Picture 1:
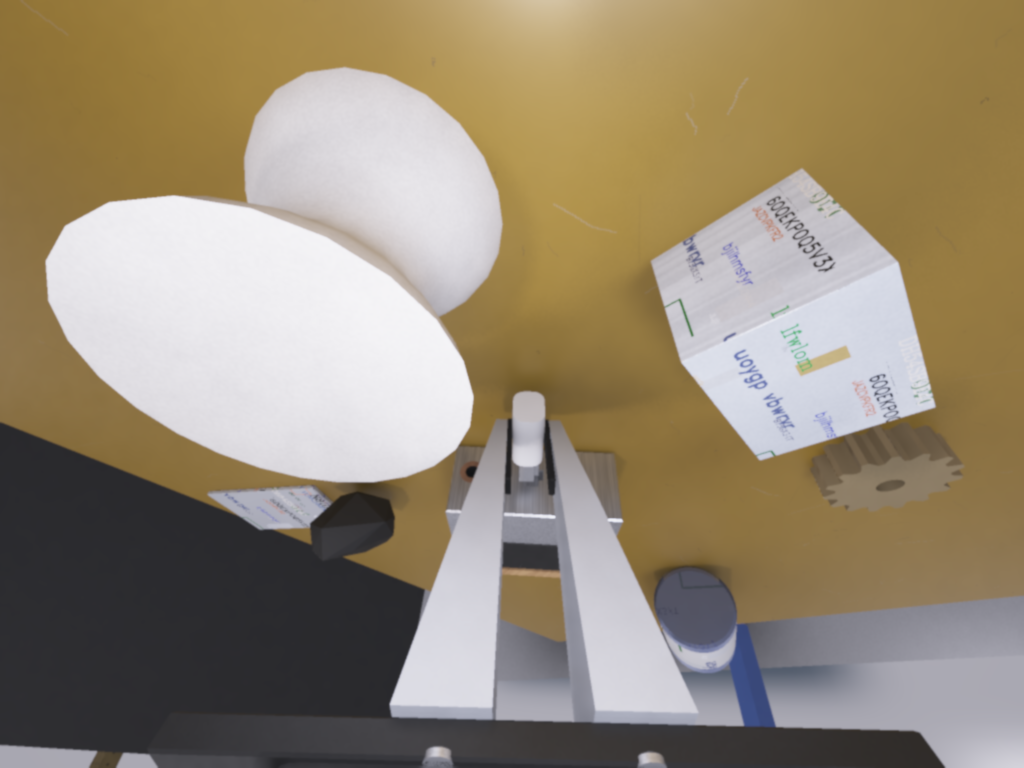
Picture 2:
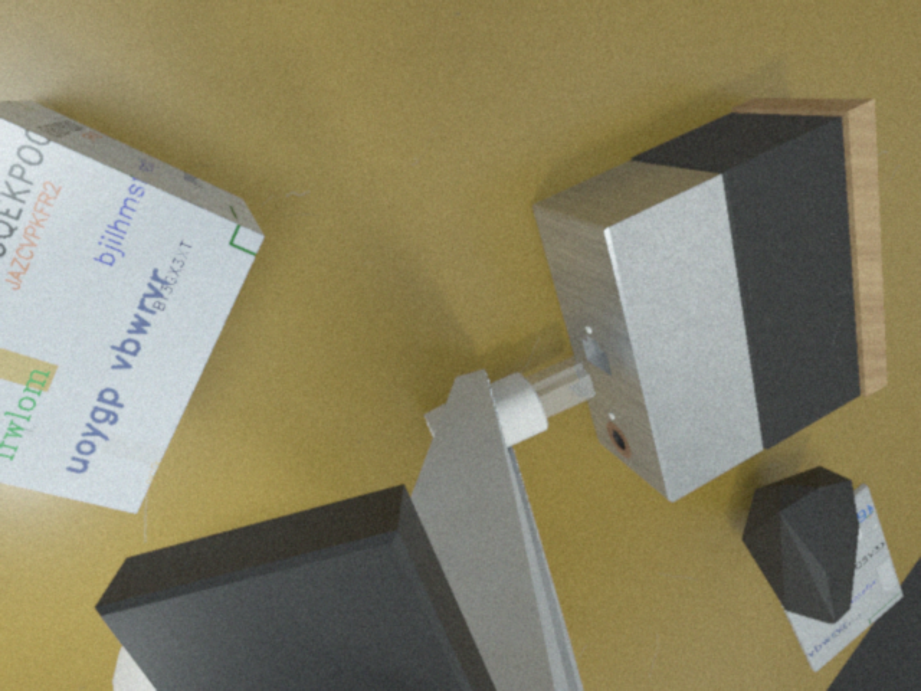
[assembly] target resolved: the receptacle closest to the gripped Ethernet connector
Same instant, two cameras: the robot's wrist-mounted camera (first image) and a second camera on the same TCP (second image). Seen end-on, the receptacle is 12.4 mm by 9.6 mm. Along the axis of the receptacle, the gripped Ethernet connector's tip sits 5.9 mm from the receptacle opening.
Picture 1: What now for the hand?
Swing the gripped Ethernet connector's tail end 6° nearer to the camera, pivoting on its tip. Turn it 2° clockwise, as seen from its tail end. Move the gripped Ethernet connector 2.4 mm to the right and 1.8 mm further from the camera. Then slide it straight in.
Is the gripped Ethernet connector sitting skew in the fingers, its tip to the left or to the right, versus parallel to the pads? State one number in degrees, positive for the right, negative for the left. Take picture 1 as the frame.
1
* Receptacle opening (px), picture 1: [531, 474]
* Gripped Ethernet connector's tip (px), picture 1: [526, 471]
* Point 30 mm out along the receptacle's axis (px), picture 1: [533, 438]
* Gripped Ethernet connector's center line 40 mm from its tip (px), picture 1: [528, 411]
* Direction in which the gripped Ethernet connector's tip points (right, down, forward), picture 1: [0.00, 0.74, 0.67]
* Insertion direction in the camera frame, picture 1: [0.00, 0.67, 0.74]
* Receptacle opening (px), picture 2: [596, 357]
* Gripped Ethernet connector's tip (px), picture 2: [583, 376]
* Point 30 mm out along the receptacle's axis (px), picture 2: [499, 407]
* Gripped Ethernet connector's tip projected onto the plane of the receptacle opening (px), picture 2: [602, 366]
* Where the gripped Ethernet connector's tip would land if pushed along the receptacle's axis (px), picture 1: [526, 477]
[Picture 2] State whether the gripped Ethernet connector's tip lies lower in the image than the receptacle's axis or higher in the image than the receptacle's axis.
Lower
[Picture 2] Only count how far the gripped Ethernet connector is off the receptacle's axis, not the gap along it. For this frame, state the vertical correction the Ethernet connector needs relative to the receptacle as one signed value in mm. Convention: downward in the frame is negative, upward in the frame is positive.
+3.0 mm
